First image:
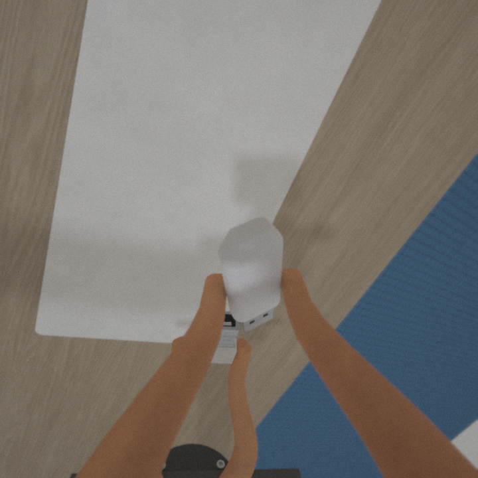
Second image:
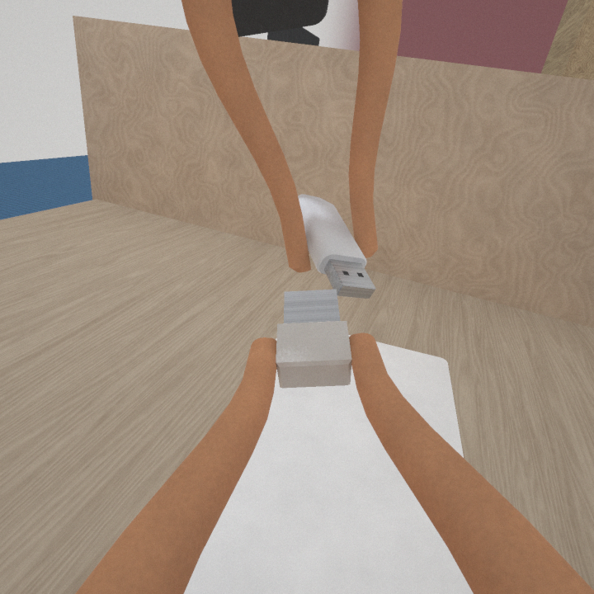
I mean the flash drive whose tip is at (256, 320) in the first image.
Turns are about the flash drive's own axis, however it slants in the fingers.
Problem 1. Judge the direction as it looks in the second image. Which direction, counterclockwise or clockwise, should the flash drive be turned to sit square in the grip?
counterclockwise

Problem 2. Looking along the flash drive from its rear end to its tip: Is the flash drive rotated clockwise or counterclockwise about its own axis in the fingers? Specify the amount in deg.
25° counterclockwise

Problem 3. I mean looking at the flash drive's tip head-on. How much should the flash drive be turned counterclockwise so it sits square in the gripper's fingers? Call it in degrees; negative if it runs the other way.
25
